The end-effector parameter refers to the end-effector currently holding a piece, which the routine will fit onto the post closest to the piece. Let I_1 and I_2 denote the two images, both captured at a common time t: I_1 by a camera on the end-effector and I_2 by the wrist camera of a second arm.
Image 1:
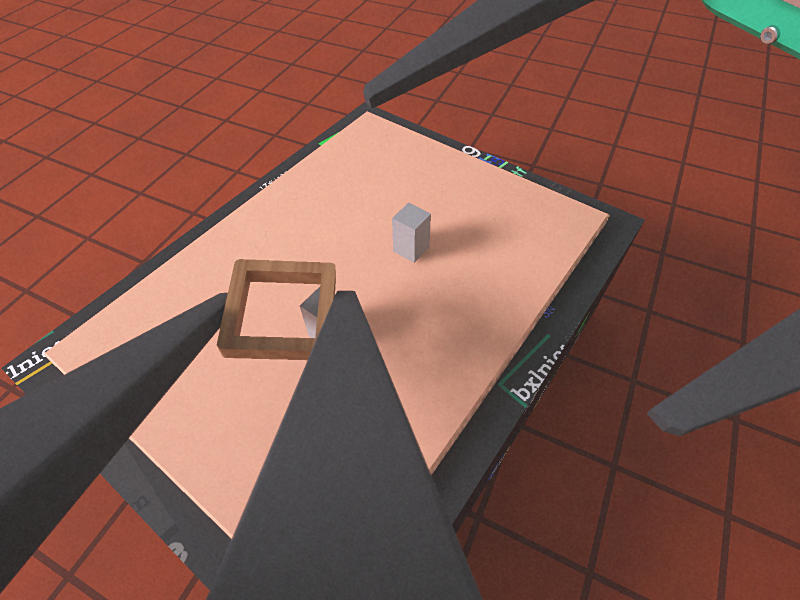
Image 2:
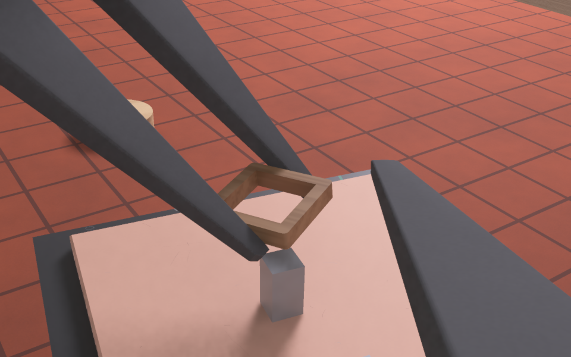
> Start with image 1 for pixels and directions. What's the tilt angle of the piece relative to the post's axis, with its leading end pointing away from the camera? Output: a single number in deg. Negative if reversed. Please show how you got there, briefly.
Leading end at [282, 313]
10 mm back along its center line: [277, 294]
If it were straight, that would be at [274, 292]
The difference has a component of 2.6 px closer to the camera
At about 2.89 px/mm, that's 2.6 / 2.89 = 0.9 mm
Its upper end leans asin(0.9 / 10) = 5° that way, so its leading end points farther from the camera
Answer: +5

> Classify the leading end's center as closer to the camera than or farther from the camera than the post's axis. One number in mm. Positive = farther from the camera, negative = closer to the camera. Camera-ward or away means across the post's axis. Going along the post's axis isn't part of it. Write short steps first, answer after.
Image 1: leading end at [282, 313], post at [322, 302]
Image 2: leading end at [269, 211], post at [282, 260]
Let g be the gap along the axis, d the offset away from image 1's camera, and s the offset to the right in image 1
s ≈ -12.0 mm
In image 1 it looks -0.4 mm out along the axis: 0.6 g + 0.8 d + 0.05 s = -0.4
In image 2 it looks 14.6 mm out along the axis: 0.8 g - 0.1 d - 0.59 s = 14.6
Solving: g = 8.6 mm, d = -6.2 mm
Answer: -6.2

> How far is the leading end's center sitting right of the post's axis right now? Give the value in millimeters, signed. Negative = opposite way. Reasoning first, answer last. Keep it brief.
Leading end at [282, 313], post at [322, 302]
Gap along the axis ≈ 8.6 mm
Pushed straight on, it lands at [288, 330]
Its miss has a component of 40.1 px left
Scale that way ≈ 3.34 px/mm
Offset = 40.1 / 3.34 = 12.0 mm
Answer: -12.0
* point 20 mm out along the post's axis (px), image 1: [311, 260]
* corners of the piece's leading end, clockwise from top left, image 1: [239, 270], [336, 274], [329, 361], [220, 358]
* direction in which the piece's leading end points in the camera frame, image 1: [-0.07, 0.54, 0.84]
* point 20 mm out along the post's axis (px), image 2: [283, 201]
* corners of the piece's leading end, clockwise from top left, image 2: [202, 226], [254, 177], [334, 196], [287, 251]
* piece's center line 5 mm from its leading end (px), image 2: [267, 197]
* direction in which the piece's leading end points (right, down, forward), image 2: [0.08, 0.84, 0.53]
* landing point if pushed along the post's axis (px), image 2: [269, 234]
